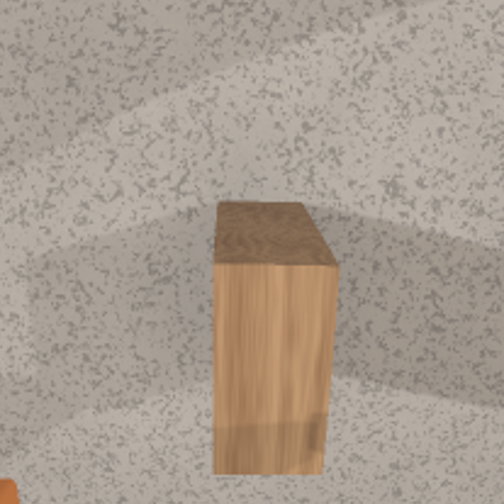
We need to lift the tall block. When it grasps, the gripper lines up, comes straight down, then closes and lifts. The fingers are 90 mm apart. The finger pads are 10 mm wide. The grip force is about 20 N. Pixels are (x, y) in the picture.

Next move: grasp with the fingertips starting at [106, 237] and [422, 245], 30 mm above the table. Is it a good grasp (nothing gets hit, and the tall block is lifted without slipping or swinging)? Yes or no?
Yes
